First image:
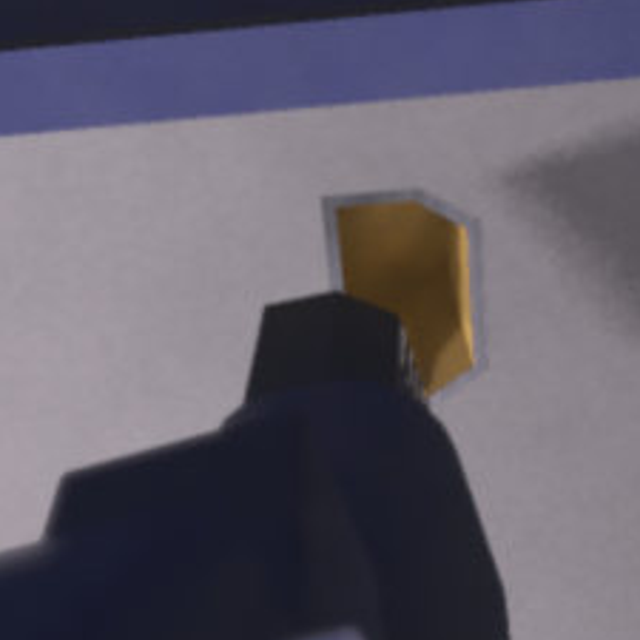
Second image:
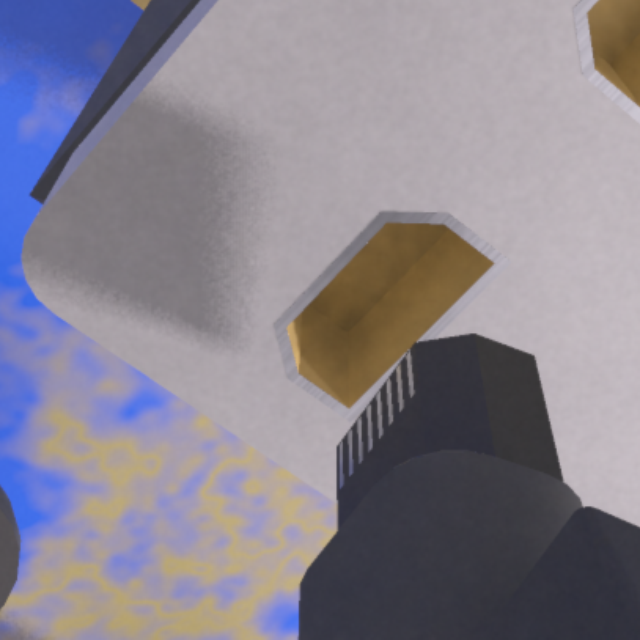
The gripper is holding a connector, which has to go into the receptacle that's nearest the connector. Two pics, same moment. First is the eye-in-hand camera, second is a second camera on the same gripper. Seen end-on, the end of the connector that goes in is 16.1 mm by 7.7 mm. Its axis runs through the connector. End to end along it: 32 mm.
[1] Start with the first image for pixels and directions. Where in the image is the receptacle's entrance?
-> (407, 304)
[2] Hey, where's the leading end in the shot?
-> (365, 405)
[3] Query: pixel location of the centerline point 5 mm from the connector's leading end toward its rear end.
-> (361, 462)
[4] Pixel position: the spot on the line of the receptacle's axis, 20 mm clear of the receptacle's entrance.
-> (461, 569)
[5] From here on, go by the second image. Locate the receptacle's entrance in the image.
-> (378, 306)
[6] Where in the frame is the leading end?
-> (423, 410)
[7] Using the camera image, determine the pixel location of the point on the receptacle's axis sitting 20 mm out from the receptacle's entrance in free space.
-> (392, 502)
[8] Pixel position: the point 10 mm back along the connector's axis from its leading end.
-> (437, 545)
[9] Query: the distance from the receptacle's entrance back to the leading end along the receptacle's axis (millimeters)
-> 9 mm
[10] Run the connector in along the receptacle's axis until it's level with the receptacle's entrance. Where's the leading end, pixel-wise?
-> (414, 336)
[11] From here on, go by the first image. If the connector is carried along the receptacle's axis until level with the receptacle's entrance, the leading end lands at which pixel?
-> (351, 306)
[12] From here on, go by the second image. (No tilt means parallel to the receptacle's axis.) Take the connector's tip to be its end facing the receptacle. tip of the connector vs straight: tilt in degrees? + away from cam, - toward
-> -11.8°
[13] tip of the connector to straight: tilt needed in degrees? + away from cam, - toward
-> +11.8°
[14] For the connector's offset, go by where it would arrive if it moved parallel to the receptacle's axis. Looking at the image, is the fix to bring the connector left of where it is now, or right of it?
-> The fix is to bring it left.
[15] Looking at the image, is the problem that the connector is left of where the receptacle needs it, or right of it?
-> It's right of it.
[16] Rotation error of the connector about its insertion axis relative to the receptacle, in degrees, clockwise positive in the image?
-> -13.2
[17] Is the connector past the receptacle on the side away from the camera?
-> Yes
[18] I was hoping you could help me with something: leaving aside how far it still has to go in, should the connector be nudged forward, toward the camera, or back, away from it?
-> forward
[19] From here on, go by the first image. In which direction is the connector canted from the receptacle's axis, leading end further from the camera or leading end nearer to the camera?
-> Further
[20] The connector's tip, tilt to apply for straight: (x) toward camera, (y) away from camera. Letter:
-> x
